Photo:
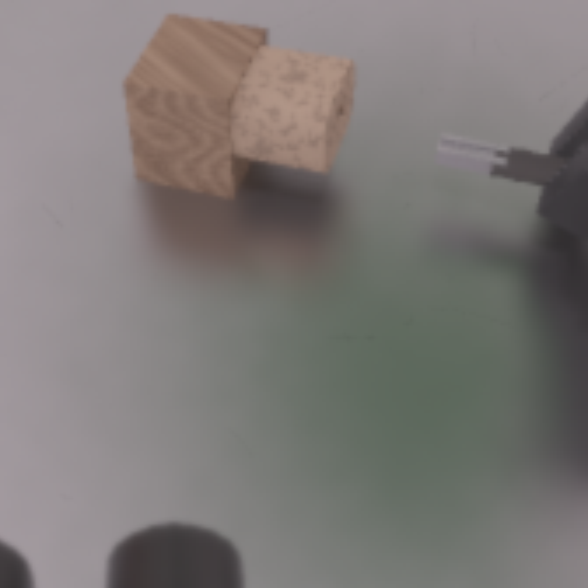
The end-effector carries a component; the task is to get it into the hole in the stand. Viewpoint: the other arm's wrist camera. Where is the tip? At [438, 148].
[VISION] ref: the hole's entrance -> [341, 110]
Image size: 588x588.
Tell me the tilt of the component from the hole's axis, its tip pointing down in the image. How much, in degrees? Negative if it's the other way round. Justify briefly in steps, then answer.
Tip at [438, 148]
20 mm back along its center line: [521, 165]
If it were straight, that would be at [521, 163]
The difference has a component of 2.1 px down in the image
At about 4.14 px/mm, that's 2.1 / 4.14 = 0.5 mm
Its back end leans asin(0.5 / 20) = 1° that way, so its tip points up in the image
Answer: -1
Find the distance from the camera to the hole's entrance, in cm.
28.9 cm
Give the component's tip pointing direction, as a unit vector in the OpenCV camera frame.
[-0.93, -0.22, 0.31]
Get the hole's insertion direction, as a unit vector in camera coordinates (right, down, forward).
[-0.93, -0.19, 0.31]
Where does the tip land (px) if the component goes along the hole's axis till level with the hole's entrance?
[341, 131]
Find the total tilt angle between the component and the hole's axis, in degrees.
1
